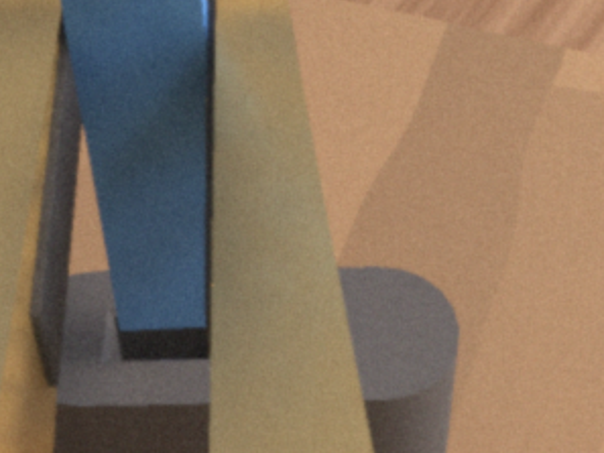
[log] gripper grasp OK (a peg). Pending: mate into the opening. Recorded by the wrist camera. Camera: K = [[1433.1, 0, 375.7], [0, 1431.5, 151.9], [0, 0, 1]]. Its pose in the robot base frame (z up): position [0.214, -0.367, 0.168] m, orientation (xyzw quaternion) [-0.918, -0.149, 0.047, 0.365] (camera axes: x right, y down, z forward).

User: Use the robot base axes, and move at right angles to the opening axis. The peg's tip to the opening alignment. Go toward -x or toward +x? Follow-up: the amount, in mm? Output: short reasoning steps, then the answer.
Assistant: Move to the right ≈ -1.0 mm, along [0.87, 0.49, 0.00]
Move away from the viewer ≈ 3.2 mm, along [-0.49, 0.87, 0.00]
x: -1.0 × 0.87 + 3.2 × -0.49 = -2.4 mm
Answer: -x, 2.4 mm
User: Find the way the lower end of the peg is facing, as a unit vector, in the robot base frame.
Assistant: [0.00, 0.00, -1.00]
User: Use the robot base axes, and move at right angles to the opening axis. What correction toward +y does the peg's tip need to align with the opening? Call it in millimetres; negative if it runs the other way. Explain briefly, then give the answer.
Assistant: Move to the right ≈ -1.0 mm, along [0.87, 0.49, 0.00]
Move away from the viewer ≈ 3.2 mm, along [-0.49, 0.87, 0.00]
y: -1.0 × 0.49 + 3.2 × 0.87 = 2.3 mm
Answer: 2.3
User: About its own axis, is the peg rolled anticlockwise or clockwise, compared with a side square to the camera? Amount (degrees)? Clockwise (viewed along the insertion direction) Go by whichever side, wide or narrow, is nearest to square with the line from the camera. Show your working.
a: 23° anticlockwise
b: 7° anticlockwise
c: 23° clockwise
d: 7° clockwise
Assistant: Across its lower end, its midline runs from (125, 315) to (226, 311)
Square to the camera, that would run from (125, 320) to (226, 306)
So it's rolled about 7° clockwise
Answer: d
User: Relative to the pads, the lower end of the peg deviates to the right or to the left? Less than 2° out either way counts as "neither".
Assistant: neither
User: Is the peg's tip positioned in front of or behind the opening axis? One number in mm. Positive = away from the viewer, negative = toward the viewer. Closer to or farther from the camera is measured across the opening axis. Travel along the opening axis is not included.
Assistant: -3.2
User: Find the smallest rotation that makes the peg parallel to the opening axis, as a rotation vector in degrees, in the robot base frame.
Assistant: [0, 0, 0]
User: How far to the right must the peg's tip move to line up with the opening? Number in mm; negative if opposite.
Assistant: -1.0
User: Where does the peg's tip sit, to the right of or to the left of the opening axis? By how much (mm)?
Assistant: right, 1.0 mm
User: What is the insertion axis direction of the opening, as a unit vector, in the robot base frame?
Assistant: [0.00, 0.00, -1.00]
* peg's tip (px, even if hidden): (176, 313)
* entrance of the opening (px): (170, 334)
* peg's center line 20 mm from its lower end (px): (162, 206)
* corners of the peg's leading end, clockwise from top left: (126, 302), (226, 298), (226, 324), (124, 329)
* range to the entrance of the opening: 18.6 cm
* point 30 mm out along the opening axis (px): (148, 176)
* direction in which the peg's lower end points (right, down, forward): [-0.02, 0.68, 0.73]
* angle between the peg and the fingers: 90°
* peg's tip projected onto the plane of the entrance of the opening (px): (181, 353)
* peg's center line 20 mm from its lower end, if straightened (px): (162, 206)
